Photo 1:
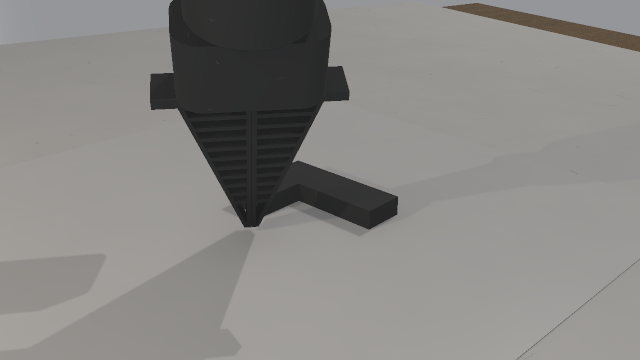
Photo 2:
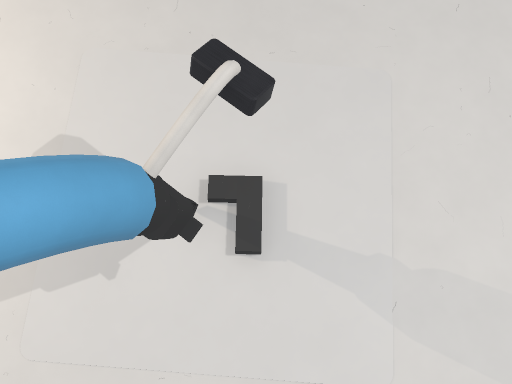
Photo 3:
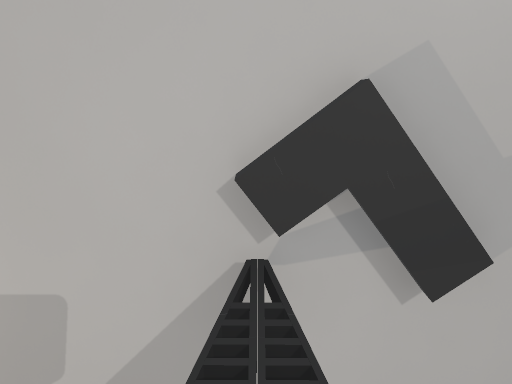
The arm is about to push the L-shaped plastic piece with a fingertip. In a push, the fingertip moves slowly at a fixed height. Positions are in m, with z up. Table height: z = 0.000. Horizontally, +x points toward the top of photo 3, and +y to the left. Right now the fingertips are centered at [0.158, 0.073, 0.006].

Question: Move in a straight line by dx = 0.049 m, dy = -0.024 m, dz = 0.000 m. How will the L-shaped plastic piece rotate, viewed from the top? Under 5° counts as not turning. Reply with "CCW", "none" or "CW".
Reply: CW

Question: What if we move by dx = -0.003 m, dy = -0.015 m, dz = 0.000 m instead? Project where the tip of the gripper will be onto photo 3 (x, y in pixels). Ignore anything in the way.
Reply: [296, 274]

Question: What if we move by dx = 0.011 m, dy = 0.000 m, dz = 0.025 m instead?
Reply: [257, 266]
